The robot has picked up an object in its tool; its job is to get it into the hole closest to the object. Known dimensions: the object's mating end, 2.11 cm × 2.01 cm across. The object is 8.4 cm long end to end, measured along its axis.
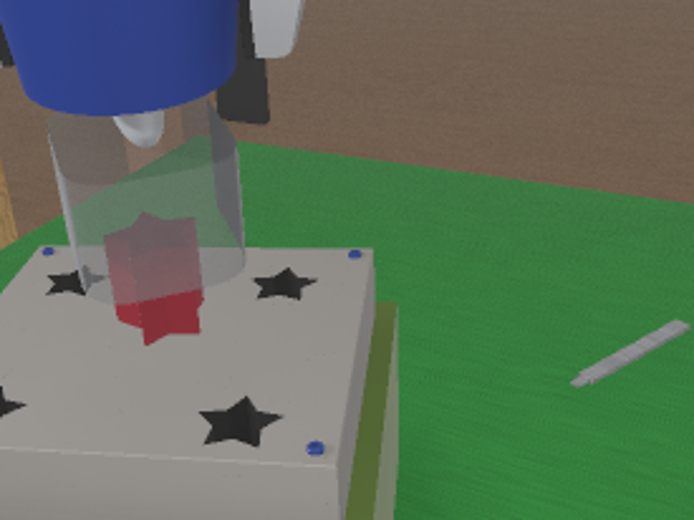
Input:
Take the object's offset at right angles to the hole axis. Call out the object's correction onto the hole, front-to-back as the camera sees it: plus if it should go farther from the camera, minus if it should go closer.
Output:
-6.4 mm
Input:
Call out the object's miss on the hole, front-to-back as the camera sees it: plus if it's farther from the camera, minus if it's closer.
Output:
+6.4 mm
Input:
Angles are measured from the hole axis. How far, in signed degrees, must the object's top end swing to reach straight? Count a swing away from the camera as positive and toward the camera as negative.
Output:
+5°
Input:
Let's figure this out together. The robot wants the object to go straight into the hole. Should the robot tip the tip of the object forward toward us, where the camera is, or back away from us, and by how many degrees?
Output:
Forward toward us, 5 degrees.
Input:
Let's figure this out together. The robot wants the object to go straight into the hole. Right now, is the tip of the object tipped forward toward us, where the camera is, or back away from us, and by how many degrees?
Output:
Back away from us, 5 degrees.
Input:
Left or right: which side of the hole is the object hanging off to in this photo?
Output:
left
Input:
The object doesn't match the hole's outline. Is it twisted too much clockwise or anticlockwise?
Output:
anticlockwise
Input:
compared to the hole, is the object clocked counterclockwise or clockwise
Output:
counterclockwise
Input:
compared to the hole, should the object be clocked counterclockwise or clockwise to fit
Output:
clockwise
